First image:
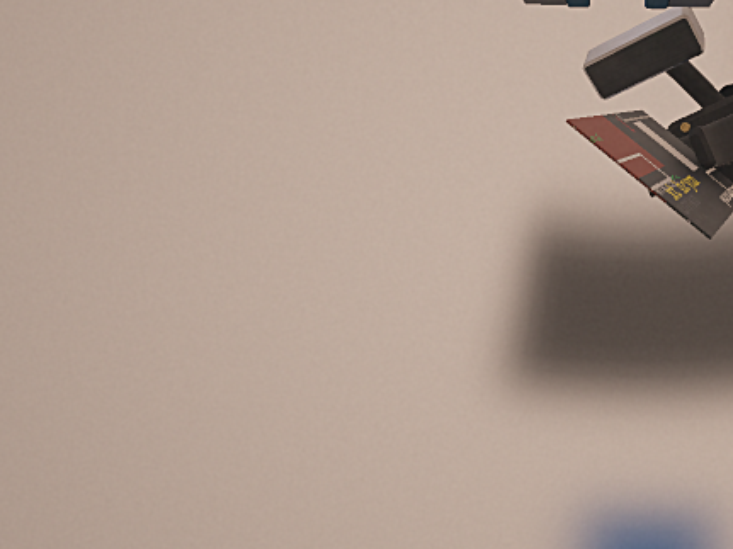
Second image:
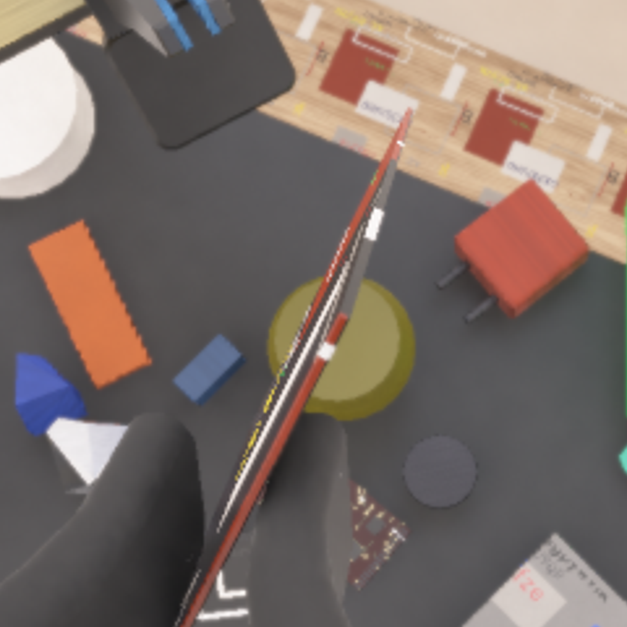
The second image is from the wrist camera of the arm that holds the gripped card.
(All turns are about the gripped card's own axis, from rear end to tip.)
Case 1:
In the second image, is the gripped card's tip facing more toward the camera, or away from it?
away
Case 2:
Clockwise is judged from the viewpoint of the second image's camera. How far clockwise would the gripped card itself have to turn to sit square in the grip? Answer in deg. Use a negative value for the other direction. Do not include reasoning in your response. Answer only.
-28.2
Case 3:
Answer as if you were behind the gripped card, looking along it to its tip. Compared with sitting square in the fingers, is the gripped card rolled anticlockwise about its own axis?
no
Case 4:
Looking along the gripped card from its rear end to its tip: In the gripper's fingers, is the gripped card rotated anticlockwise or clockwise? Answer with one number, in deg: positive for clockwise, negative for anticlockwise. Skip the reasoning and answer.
28.2
